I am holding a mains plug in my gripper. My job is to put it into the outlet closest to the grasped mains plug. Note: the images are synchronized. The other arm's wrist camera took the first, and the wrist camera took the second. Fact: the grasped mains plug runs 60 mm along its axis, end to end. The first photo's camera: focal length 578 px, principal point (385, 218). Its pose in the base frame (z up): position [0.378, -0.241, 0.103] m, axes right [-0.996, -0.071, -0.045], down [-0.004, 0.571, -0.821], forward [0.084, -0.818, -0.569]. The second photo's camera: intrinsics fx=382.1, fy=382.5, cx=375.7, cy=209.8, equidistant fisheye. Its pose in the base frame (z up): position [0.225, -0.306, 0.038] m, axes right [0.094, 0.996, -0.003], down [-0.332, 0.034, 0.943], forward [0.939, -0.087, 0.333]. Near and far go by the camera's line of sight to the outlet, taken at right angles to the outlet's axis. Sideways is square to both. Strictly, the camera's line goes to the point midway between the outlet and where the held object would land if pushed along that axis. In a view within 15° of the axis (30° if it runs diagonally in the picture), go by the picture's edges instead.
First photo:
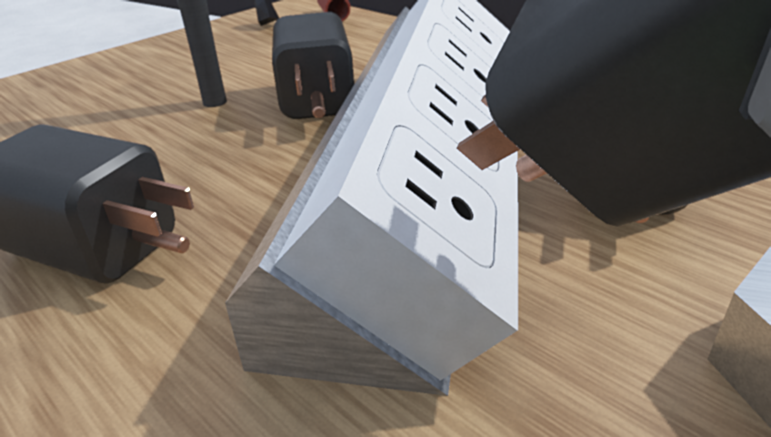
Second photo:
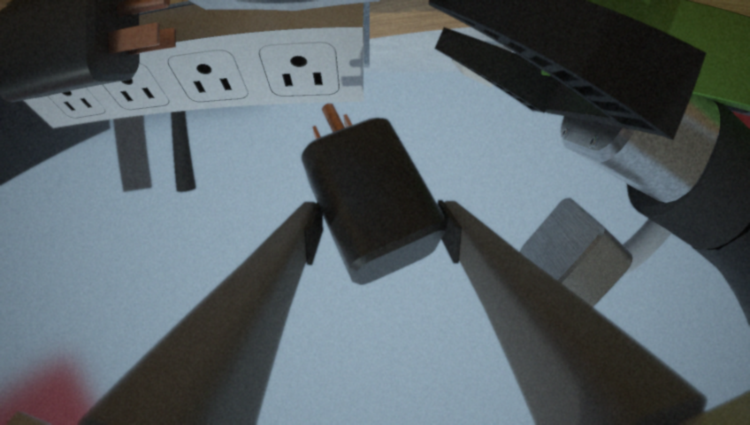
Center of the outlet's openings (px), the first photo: (442, 192)
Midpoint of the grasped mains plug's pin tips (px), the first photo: (501, 150)
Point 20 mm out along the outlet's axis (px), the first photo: (507, 133)
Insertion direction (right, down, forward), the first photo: [-0.60, 0.58, 0.55]
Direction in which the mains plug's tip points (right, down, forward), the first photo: [-0.50, 0.28, 0.82]
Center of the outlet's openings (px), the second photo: (300, 71)
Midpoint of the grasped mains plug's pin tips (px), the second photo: (328, 116)
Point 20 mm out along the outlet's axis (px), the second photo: (295, 111)
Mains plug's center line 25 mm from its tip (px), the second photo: (354, 169)
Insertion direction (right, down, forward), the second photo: [-0.01, -0.93, 0.36]
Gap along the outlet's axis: 21.0 mm
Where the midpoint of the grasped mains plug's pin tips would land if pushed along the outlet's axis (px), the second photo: (331, 74)
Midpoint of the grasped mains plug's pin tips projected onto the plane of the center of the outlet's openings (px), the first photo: (427, 217)
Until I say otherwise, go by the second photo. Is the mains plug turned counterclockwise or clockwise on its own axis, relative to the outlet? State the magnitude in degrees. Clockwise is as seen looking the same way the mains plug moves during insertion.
0°
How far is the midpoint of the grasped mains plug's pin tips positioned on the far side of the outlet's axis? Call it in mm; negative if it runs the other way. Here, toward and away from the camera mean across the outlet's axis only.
0.2
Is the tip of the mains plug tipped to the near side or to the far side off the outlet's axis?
Far side
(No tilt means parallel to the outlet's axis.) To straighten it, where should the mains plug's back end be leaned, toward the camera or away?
It should be leaned away from the camera.
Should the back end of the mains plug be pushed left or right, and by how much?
Left, 23°
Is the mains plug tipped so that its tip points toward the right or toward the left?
Its tip points toward the left.
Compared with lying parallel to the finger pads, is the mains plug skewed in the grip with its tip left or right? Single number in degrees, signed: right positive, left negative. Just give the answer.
-24
